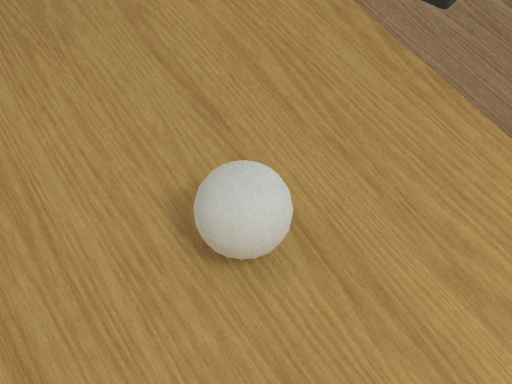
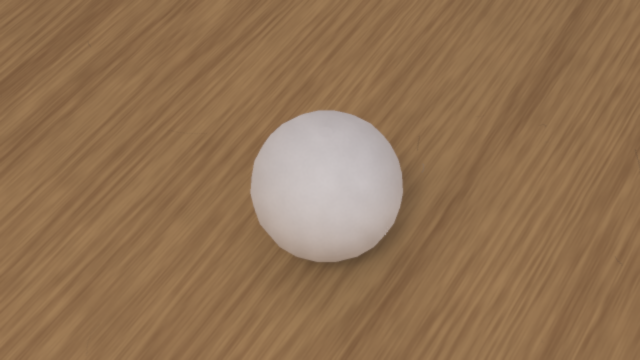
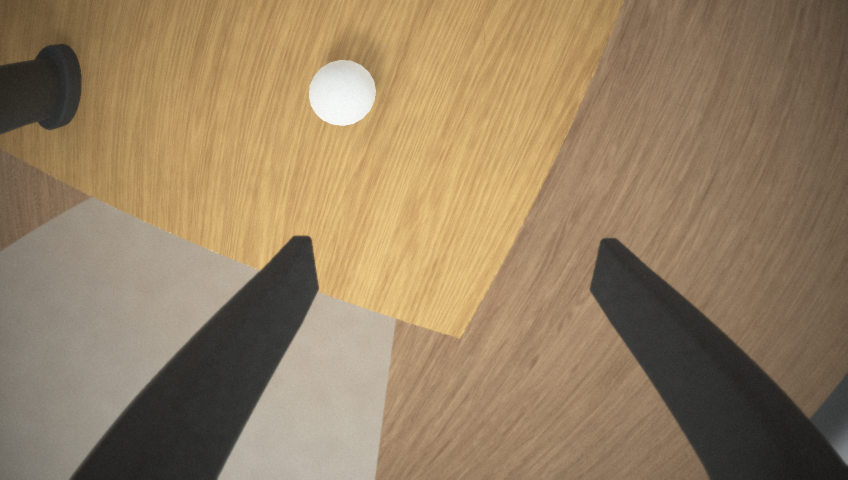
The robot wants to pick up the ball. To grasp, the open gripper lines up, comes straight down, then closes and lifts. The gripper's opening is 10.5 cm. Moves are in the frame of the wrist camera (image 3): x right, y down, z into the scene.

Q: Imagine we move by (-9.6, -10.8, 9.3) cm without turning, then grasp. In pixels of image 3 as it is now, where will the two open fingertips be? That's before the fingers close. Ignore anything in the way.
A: (231, 100) and (376, 87)

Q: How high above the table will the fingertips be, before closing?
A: 2.7 cm

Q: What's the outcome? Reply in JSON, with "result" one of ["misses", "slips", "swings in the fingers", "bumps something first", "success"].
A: {"result": "success"}

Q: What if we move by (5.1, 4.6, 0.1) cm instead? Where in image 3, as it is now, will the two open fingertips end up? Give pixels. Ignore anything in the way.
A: (452, 385) and (683, 365)

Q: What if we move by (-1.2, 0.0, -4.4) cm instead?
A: (228, 274) and (627, 278)

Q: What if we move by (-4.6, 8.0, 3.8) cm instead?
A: (262, 408) and (463, 421)

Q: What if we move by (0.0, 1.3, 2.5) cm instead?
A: (332, 290) and (569, 290)

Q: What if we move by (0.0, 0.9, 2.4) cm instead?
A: (331, 282) and (571, 283)

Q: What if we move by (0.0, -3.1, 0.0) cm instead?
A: (316, 181) and (593, 185)

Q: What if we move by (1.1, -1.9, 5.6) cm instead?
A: (368, 220) and (567, 222)
